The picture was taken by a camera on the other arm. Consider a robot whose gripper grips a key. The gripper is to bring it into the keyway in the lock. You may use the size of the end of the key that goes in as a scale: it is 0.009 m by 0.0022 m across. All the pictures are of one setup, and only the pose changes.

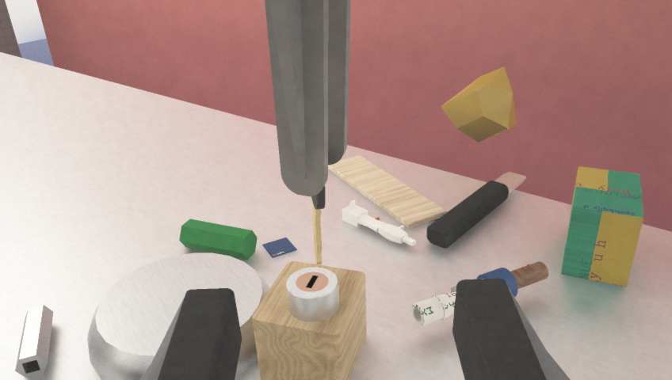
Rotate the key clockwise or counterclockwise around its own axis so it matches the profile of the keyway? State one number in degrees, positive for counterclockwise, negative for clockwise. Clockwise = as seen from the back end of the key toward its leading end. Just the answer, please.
-29
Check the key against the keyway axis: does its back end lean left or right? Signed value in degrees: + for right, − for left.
+1
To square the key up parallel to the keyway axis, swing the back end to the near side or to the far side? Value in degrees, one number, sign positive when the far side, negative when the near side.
+6
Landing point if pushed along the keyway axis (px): (319, 281)
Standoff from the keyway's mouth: 10.3 mm

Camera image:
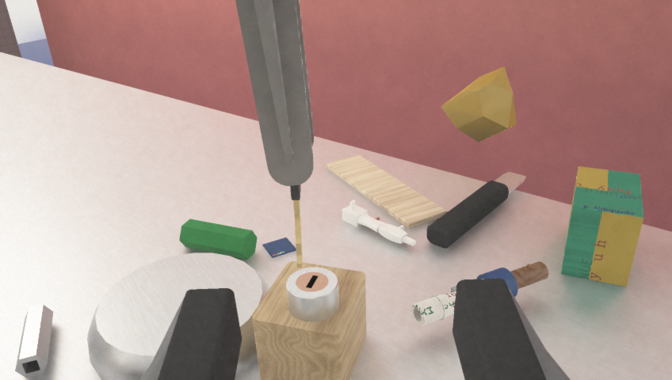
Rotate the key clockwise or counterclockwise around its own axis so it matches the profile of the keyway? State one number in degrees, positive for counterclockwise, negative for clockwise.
-20
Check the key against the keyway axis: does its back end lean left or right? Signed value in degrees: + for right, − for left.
+2
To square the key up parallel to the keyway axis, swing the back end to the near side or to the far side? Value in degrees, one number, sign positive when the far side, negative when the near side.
-6
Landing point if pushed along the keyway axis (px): (301, 288)
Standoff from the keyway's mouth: 11.9 mm

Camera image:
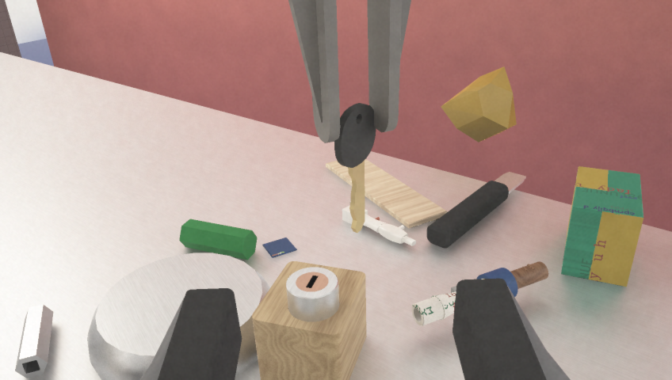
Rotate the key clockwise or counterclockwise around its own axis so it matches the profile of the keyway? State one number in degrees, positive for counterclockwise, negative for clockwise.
+18
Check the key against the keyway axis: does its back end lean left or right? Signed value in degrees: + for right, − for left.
0
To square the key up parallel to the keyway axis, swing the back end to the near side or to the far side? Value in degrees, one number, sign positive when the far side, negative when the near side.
+2
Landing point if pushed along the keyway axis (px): (358, 279)
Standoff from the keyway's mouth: 26.1 mm
